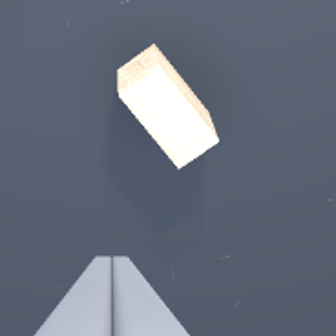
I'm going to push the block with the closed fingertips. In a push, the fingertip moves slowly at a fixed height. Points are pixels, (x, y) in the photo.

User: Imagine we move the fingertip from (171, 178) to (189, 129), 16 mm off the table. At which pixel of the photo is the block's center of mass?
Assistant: (166, 104)

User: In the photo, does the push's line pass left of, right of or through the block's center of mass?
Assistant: Right of it

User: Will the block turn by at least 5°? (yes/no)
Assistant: yes
